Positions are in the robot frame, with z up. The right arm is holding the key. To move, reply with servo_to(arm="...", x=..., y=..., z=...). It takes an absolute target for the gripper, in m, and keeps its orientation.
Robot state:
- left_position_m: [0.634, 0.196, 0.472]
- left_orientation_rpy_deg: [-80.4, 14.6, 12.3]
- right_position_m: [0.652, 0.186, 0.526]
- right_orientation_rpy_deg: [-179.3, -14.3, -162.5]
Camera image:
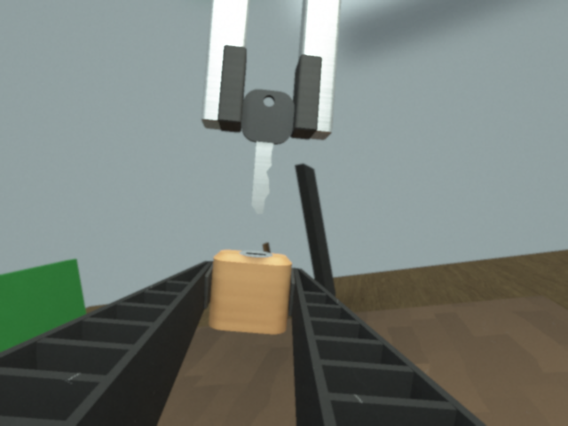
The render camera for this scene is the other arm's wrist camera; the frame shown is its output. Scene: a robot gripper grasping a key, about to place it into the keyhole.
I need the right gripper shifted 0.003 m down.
servo_to(arm="right", x=0.652, y=0.186, z=0.523)
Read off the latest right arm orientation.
[-179.3, -14.3, -162.5]
